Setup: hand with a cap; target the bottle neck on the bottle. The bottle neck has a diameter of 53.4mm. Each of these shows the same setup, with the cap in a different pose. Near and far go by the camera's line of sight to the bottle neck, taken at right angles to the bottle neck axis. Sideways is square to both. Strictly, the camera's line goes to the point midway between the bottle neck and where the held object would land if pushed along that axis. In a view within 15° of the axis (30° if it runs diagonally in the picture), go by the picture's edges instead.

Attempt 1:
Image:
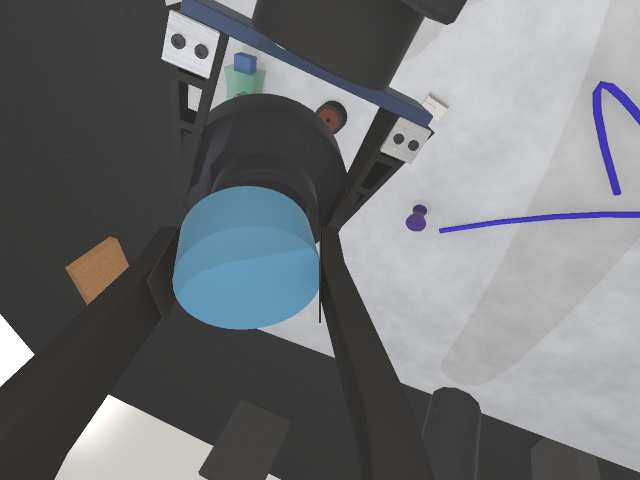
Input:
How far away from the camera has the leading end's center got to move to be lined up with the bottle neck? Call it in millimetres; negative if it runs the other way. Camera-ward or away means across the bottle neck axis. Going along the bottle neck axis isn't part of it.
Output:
-3.1
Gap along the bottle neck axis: 13.6 mm

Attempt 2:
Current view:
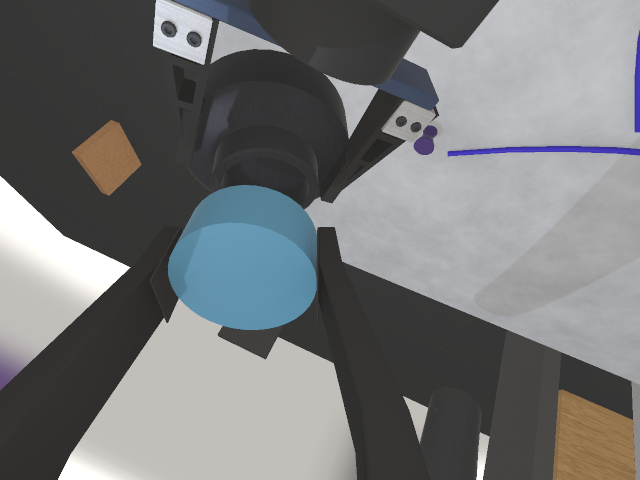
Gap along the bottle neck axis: 31.1 mm

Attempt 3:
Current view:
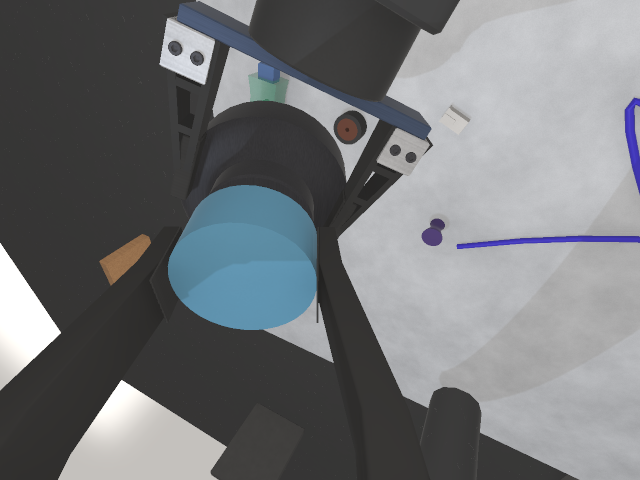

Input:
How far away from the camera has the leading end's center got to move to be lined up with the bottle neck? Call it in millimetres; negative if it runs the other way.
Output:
0.0
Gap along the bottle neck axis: 12.8 mm

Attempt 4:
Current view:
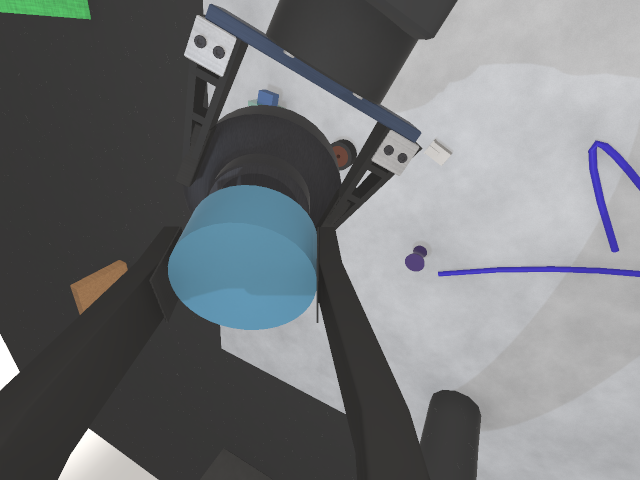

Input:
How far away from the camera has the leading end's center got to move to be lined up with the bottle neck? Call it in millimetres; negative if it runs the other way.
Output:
-0.9
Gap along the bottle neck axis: 24.2 mm

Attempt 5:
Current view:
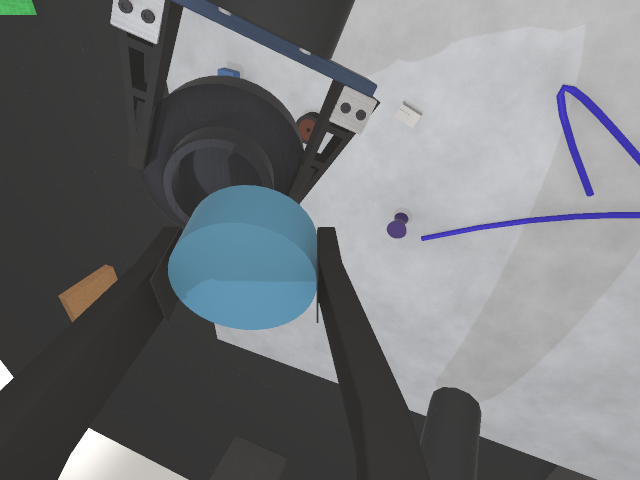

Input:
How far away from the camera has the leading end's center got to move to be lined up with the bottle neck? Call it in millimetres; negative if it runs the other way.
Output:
-7.8
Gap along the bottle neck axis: 25.8 mm

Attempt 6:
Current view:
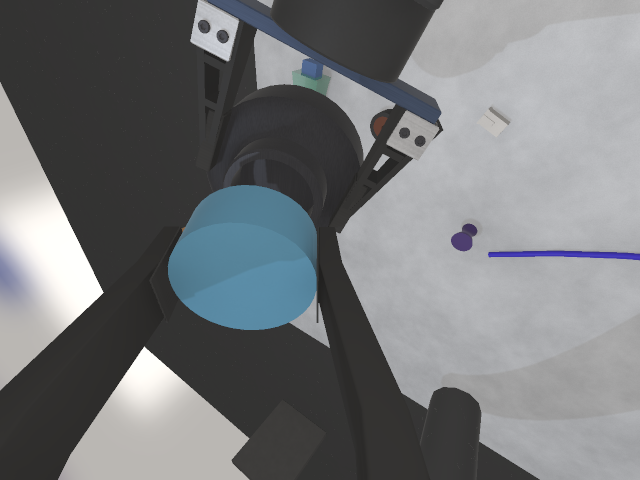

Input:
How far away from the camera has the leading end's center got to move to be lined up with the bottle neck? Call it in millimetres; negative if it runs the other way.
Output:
-4.9
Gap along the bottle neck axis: 29.6 mm

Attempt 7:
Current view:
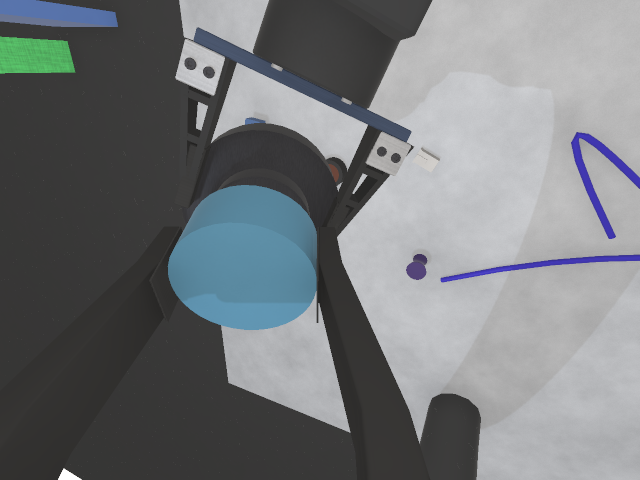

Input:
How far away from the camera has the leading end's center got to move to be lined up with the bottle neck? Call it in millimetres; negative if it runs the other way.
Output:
2.8
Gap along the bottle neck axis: 21.3 mm

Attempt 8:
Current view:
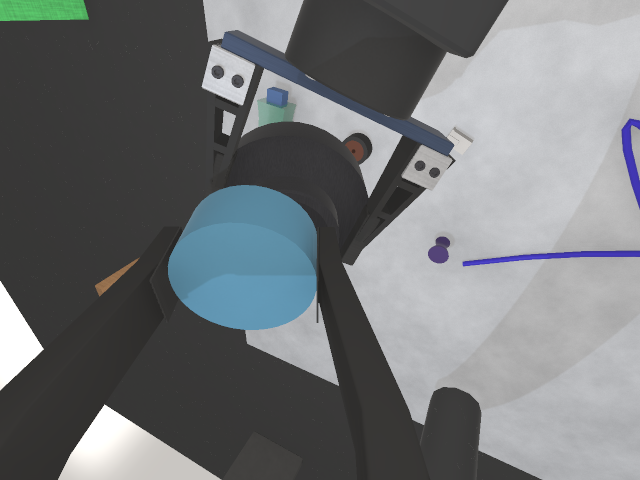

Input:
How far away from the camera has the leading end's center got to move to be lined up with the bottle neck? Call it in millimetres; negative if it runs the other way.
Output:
4.3
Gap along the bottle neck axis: 12.9 mm
